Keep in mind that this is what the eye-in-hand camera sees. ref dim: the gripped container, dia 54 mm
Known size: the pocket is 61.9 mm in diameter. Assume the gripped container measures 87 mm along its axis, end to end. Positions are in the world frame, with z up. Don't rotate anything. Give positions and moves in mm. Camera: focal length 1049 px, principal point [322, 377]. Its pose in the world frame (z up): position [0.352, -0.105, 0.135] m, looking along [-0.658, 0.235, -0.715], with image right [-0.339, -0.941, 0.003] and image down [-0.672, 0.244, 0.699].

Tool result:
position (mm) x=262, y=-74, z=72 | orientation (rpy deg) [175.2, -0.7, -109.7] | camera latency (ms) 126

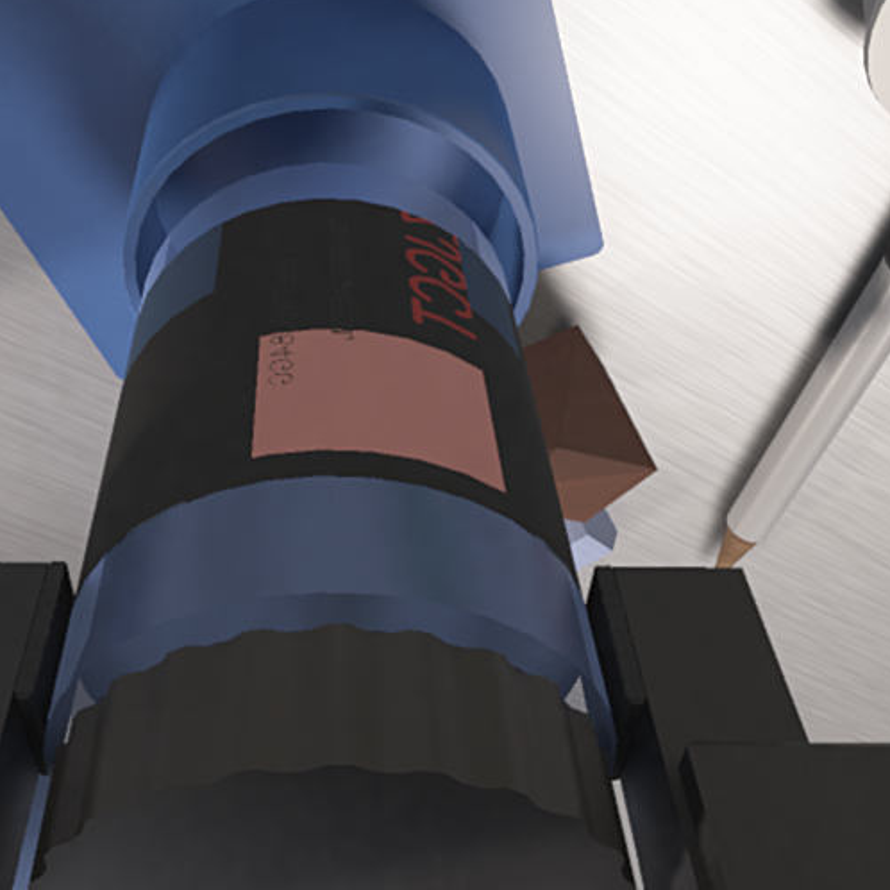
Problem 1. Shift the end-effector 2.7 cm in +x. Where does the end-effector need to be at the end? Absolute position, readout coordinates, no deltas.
x=289, y=-74, z=72
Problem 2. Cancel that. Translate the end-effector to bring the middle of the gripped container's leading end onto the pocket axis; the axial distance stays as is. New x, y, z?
x=259, y=-74, z=72
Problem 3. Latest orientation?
[175.2, -0.7, -109.7]
